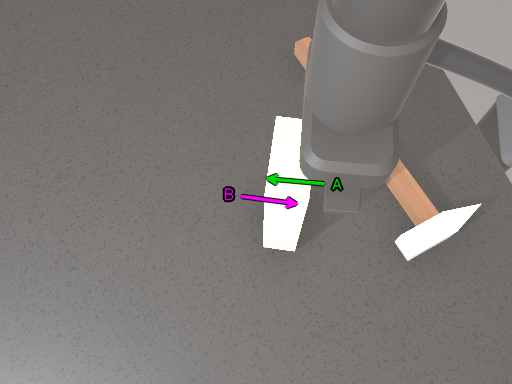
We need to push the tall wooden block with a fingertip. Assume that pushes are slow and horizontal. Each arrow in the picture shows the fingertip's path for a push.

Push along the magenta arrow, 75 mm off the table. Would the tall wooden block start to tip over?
Yes.
